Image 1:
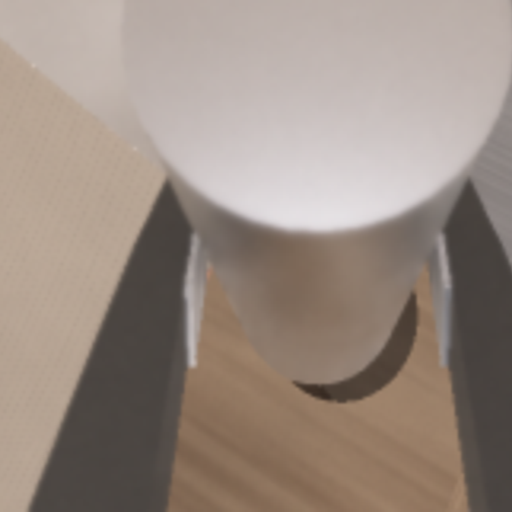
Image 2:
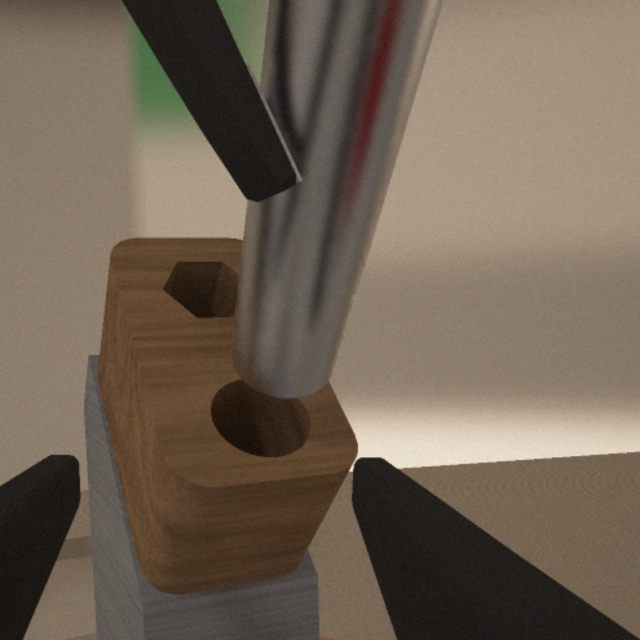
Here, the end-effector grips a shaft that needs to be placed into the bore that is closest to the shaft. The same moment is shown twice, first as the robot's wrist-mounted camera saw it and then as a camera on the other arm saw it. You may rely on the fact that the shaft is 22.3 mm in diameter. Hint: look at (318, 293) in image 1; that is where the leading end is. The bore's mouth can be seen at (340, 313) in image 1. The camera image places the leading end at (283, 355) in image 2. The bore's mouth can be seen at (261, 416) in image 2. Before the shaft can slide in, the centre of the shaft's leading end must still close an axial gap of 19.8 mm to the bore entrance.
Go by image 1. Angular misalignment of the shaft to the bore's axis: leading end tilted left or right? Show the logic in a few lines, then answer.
Leading end at (318, 293)
50 mm back along its center line: (318, 226)
If it were straight, that would be at (233, 221)
The difference has a component of 82.9 px right
At about 9.47 px/mm, that's 82.9 / 9.47 = 8.8 mm
Its rear end leans asin(8.8 / 50) = 10° that way, so its leading end points left
=> left
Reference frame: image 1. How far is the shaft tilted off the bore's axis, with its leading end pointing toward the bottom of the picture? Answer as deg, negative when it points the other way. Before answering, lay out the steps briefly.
Leading end at (318, 293)
50 mm back along its center line: (318, 226)
If it were straight, that would be at (233, 221)
The difference has a component of 6.8 px toward the bottom of the picture
At about 10.34 px/mm, that's 6.8 / 10.34 = 0.7 mm
Its rear end leans asin(0.7 / 50) = 1° that way, so its leading end points toward the top of the picture
=> -1
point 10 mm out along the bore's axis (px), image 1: (329, 303)
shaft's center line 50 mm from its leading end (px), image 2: (324, 153)
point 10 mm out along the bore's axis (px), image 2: (271, 387)
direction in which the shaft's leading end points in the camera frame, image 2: [-0.08, 0.60, 0.80]
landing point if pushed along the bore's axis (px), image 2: (261, 416)
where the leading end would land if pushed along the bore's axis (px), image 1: (340, 312)
